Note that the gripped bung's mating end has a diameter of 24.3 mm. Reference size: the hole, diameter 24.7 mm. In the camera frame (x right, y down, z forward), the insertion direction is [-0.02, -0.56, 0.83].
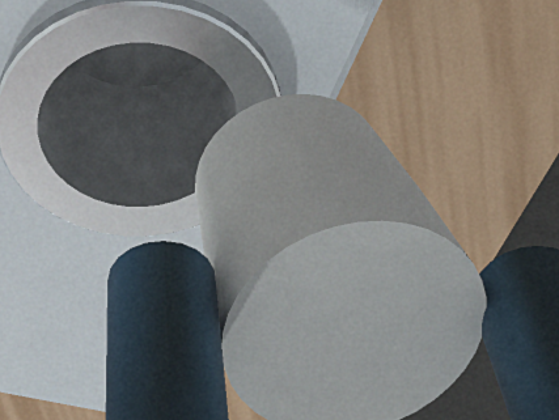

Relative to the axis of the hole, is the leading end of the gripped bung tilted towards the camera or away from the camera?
away

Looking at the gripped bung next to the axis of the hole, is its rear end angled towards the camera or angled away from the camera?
towards

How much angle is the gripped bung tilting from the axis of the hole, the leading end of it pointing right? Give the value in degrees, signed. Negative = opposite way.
-7

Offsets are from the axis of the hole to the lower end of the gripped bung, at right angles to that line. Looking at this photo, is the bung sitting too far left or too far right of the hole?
It's sitting too far right.

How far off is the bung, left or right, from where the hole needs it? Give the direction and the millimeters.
17.2 mm right

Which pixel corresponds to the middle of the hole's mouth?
(138, 128)

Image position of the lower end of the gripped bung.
(289, 178)

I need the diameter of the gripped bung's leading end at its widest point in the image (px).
192 px

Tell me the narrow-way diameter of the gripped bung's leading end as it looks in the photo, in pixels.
156 px

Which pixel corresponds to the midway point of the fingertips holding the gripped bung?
(343, 284)

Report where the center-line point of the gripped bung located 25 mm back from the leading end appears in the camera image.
(347, 315)

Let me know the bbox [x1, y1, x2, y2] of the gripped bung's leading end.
[195, 94, 382, 256]

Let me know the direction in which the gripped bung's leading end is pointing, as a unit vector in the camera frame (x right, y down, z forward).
[-0.12, -0.47, 0.87]

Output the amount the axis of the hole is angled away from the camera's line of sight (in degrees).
36°

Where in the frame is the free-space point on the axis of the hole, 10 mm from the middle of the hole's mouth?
(139, 179)

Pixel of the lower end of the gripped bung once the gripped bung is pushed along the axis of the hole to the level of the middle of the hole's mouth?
(279, 126)

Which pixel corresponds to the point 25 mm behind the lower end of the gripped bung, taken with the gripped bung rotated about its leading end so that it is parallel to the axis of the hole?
(319, 336)

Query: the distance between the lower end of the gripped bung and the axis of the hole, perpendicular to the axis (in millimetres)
17.3 mm
